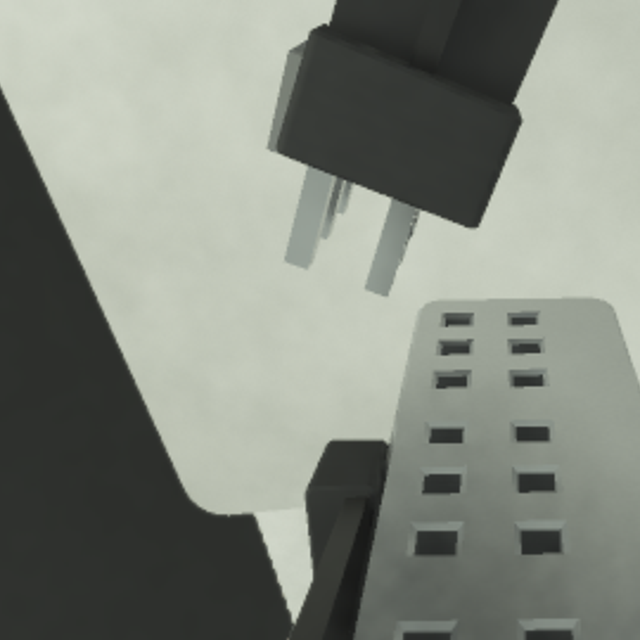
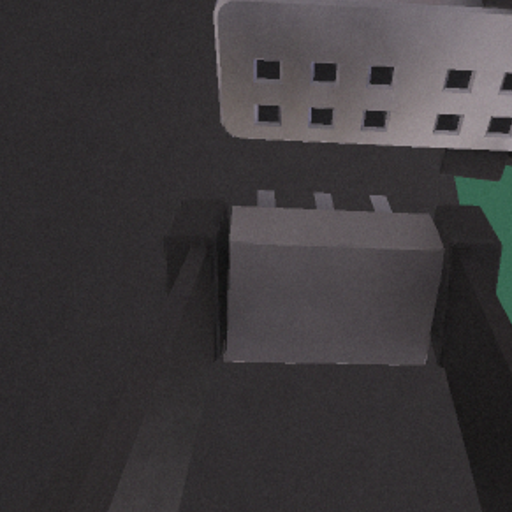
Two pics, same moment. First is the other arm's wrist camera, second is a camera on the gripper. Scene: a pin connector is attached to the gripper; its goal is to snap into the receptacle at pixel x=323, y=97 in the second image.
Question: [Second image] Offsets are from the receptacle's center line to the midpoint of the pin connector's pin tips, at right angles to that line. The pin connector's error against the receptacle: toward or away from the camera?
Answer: Away
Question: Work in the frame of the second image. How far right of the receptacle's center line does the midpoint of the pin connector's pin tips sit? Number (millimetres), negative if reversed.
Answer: -1
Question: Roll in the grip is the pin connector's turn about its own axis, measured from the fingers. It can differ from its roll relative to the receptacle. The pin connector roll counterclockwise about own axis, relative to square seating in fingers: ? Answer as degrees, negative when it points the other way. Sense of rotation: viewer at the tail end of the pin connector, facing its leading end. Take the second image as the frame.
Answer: -4
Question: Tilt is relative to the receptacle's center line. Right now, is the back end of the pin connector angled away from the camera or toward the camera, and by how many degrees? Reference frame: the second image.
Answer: Toward the camera, 21 degrees
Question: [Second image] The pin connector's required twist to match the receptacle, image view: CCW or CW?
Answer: CCW
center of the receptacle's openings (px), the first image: (490, 346)
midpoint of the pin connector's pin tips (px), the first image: (355, 245)
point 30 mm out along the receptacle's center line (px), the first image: (486, 167)
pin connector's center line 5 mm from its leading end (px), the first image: (363, 216)
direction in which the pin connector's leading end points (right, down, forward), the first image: [-0.34, 0.80, 0.49]
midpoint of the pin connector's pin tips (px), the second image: (319, 225)
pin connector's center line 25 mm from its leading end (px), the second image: (330, 291)
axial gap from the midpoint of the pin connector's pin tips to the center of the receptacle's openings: 18 mm
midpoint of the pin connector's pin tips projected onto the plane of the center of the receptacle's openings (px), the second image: (319, 166)
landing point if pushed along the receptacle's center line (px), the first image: (364, 349)
